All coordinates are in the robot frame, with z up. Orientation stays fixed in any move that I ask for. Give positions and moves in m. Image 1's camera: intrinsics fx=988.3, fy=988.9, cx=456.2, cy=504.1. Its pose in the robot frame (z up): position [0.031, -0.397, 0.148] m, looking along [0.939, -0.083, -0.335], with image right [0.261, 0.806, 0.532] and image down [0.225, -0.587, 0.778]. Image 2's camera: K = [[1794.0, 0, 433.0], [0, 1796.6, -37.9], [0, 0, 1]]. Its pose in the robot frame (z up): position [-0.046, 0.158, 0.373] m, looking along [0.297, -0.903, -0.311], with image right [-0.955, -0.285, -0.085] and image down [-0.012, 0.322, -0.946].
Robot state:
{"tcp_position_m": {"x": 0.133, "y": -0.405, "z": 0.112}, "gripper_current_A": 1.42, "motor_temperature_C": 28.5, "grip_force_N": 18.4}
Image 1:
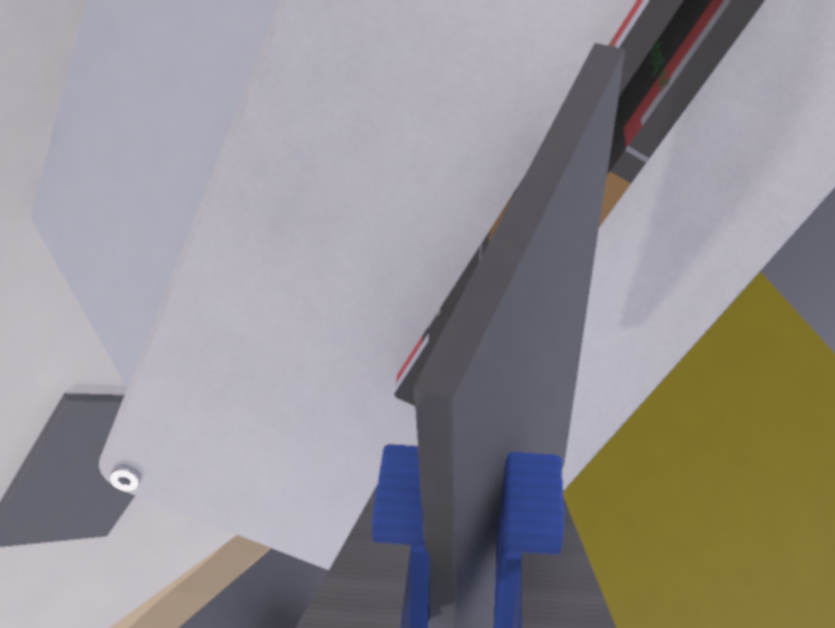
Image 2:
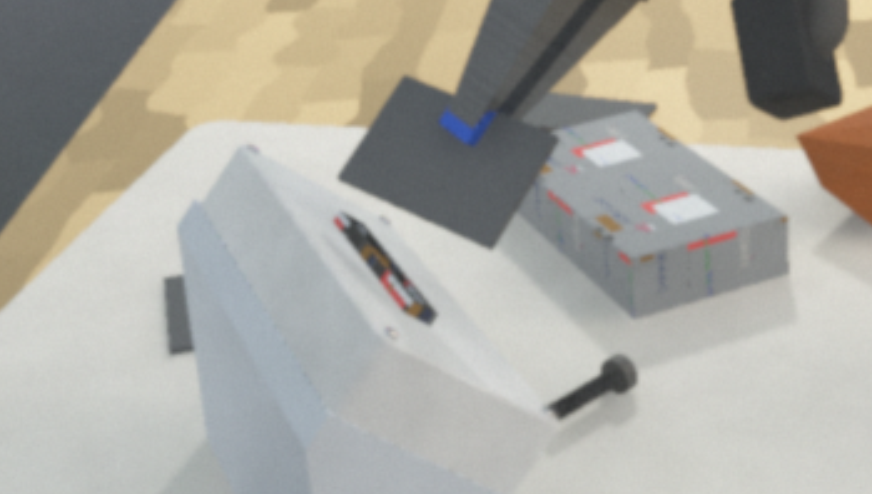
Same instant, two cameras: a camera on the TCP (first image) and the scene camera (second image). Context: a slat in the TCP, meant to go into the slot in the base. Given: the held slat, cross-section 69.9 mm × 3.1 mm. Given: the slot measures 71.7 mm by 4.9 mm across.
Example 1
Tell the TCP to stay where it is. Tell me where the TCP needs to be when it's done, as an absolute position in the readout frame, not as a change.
{"x": 0.133, "y": -0.405, "z": 0.112}
